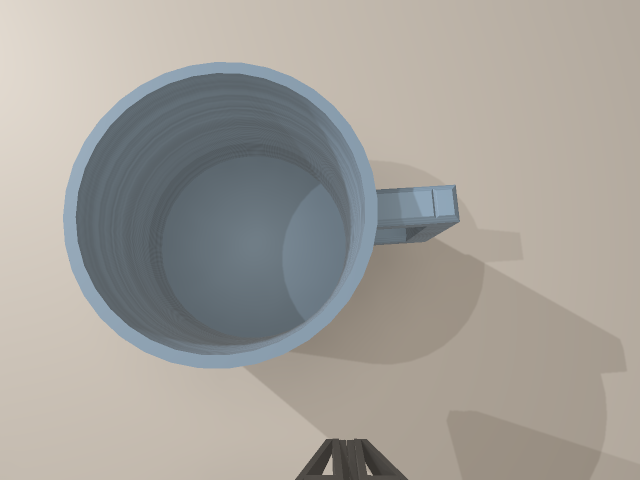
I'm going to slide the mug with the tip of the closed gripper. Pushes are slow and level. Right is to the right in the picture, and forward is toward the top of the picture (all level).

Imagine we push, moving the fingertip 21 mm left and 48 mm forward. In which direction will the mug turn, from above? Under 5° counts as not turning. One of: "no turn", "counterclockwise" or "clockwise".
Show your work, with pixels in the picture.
The push goes from (346, 445) to (270, 271).
In the picture, it goes mostly up.
The center of mass is at (260, 233). Projected to the push's height, it's at (244, 210).
The push's line passes through the center of mass.
Pushing up, through the center of mass, slides it with almost no turn.
Answer: no turn

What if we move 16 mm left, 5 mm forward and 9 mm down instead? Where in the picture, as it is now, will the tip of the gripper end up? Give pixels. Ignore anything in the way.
(287, 420)

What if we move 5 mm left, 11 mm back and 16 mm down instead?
(325, 468)

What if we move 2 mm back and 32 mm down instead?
(339, 423)

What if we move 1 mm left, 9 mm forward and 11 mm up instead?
(343, 418)

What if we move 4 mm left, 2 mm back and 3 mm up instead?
(331, 458)

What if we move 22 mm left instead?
(266, 446)

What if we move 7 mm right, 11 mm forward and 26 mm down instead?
(362, 389)
